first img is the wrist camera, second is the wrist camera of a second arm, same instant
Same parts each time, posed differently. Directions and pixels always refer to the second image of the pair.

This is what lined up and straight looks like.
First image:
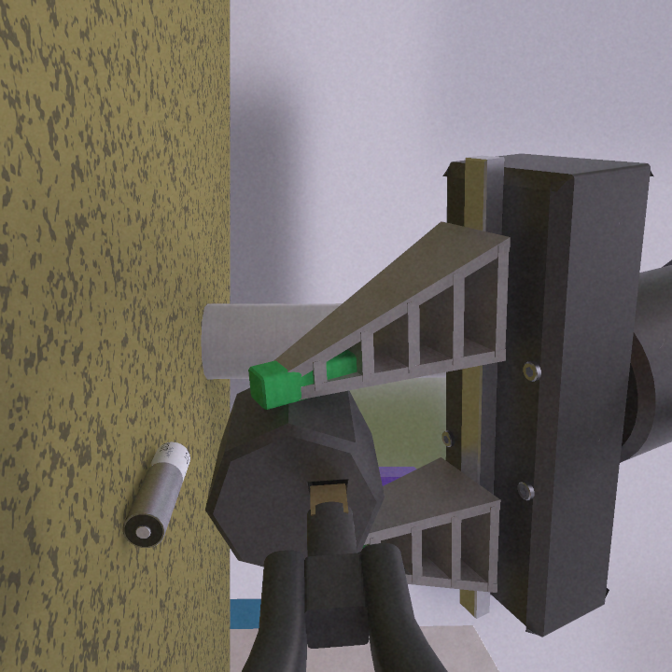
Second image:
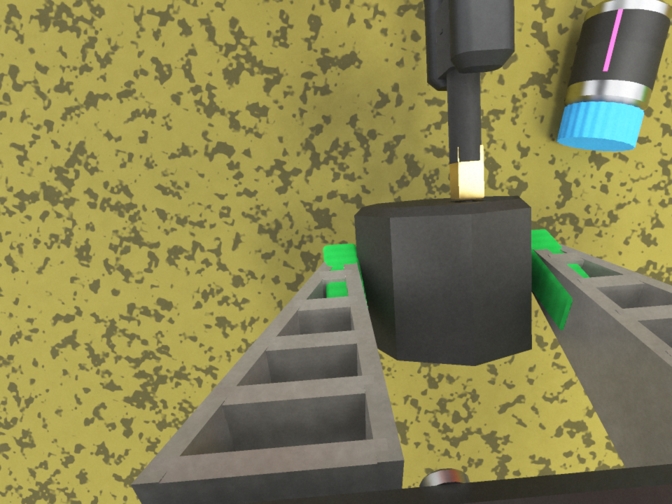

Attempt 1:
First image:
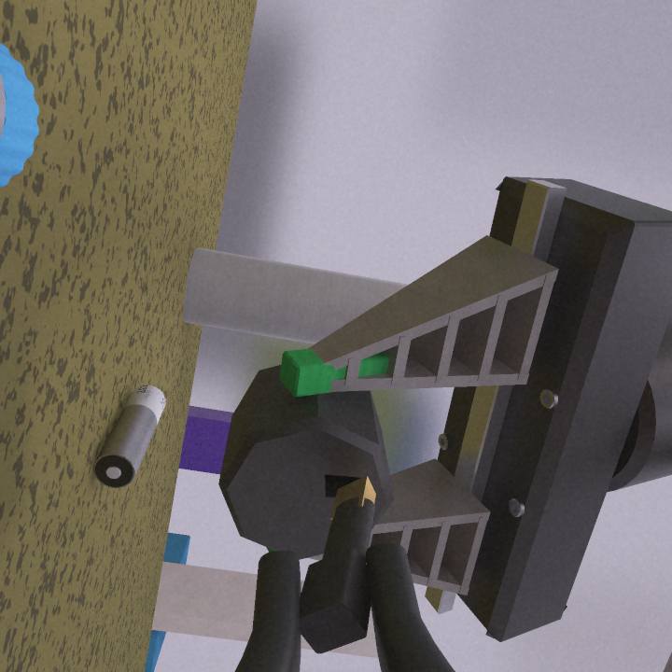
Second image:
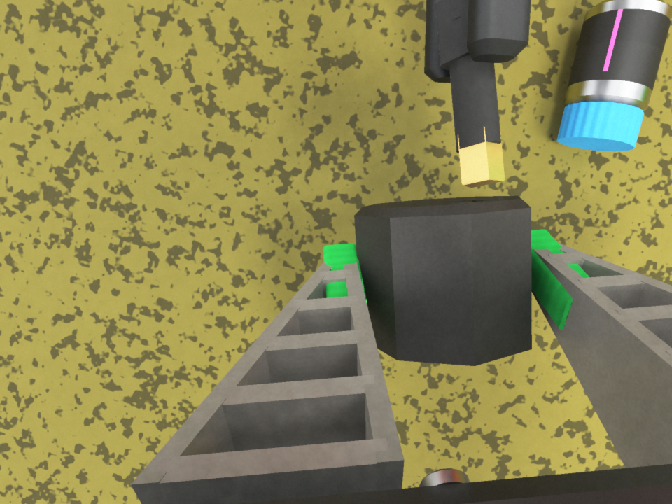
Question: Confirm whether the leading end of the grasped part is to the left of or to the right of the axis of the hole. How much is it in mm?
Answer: 3 mm right
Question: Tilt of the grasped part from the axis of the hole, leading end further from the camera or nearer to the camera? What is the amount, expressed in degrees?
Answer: 11° nearer
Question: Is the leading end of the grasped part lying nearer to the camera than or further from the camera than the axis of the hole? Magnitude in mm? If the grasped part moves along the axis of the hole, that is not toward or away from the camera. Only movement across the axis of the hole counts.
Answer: 2 mm nearer
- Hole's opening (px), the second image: (466, 201)

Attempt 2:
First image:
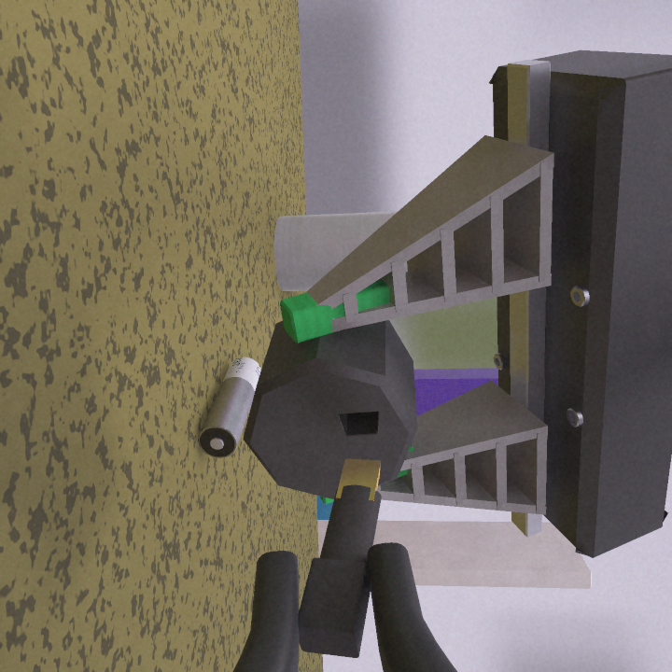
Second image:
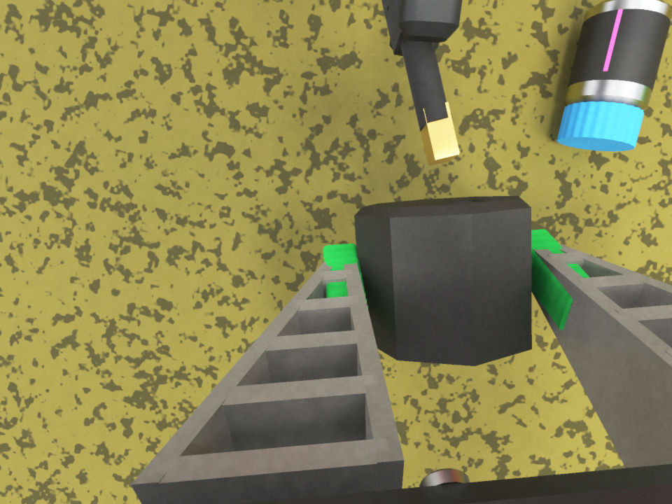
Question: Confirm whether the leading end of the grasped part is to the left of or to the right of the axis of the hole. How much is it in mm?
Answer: 4 mm left
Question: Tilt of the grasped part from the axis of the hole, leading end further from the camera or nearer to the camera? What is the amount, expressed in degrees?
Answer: 6° nearer
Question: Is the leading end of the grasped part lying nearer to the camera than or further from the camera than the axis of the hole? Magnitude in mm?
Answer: 2 mm nearer
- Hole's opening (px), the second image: (466, 201)

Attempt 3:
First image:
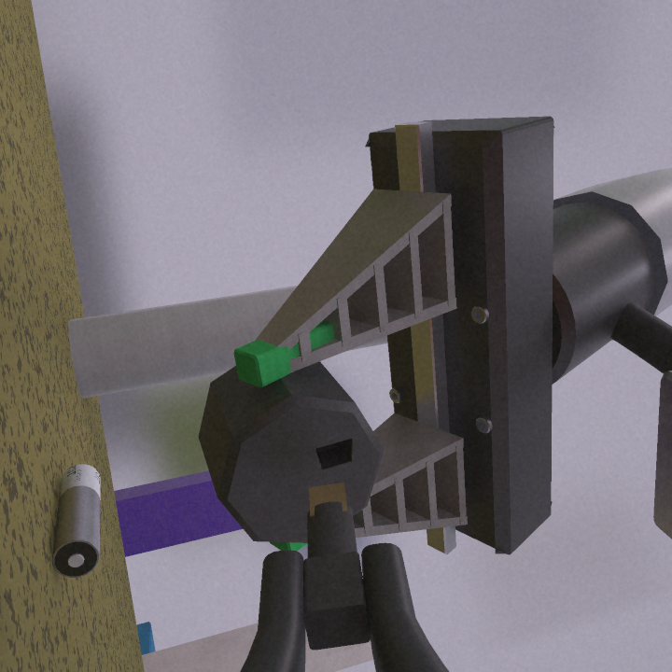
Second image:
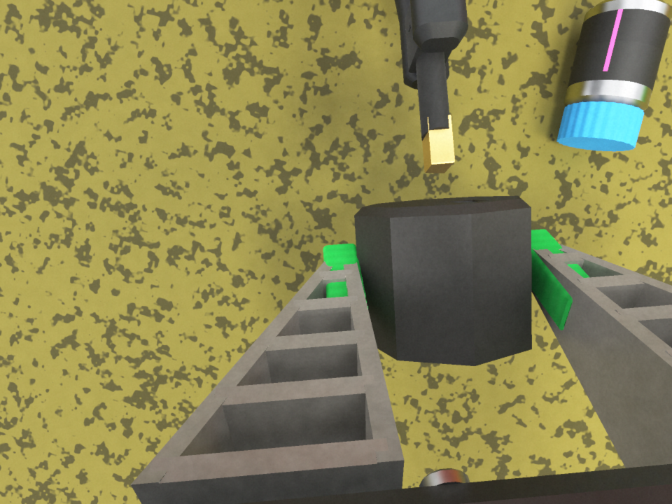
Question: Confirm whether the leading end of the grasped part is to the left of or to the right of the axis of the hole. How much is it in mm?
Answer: 5 mm left
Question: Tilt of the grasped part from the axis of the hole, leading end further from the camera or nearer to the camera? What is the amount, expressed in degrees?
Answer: 16° nearer
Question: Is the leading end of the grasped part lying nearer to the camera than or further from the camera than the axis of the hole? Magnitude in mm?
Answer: 3 mm further
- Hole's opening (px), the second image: (466, 201)
